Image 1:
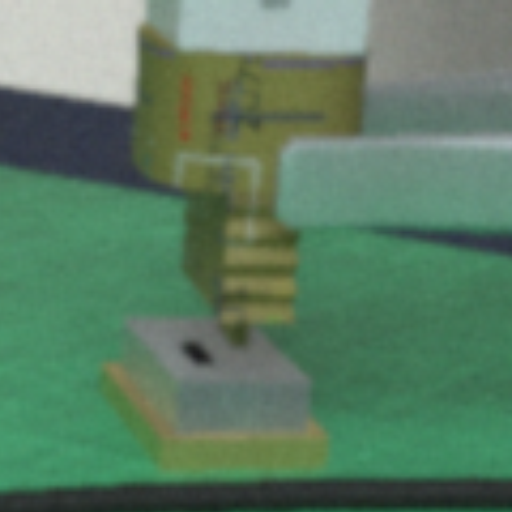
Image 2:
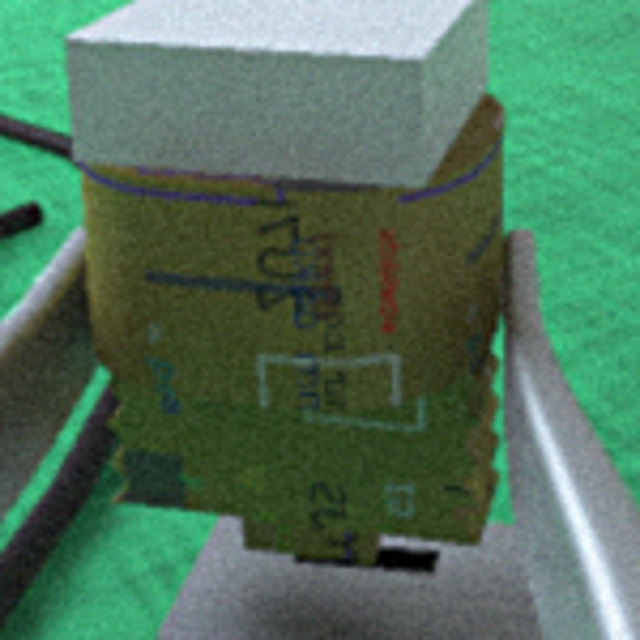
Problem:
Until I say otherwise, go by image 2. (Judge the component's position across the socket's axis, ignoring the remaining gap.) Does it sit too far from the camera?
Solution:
No.

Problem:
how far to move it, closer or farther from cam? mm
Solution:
farther, 3.3 mm

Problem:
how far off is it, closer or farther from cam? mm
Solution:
closer, 3.3 mm

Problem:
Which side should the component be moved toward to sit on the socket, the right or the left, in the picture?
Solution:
right

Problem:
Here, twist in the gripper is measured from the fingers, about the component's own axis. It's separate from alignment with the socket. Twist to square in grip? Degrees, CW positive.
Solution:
-11°
